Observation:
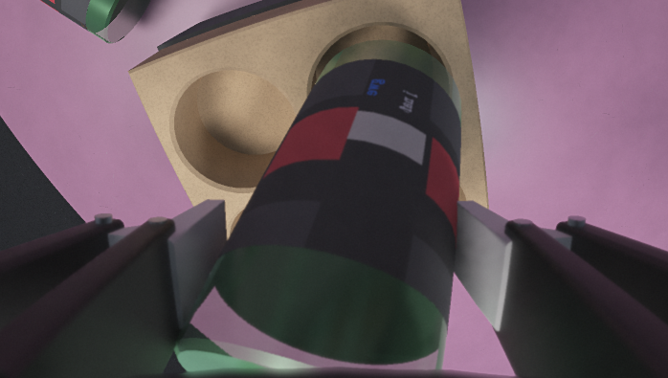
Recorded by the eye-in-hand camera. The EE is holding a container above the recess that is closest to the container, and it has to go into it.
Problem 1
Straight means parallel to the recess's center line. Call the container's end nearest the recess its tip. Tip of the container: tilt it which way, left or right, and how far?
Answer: 17° to the left
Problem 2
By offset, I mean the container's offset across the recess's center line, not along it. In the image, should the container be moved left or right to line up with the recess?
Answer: Left
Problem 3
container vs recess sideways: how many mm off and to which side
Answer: 2 mm, right
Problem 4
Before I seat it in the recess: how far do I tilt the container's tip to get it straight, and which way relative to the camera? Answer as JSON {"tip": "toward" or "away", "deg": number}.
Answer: {"tip": "away", "deg": 8}
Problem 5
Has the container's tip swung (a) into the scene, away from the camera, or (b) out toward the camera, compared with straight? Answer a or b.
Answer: b
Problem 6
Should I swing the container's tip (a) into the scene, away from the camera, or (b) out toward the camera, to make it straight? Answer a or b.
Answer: a
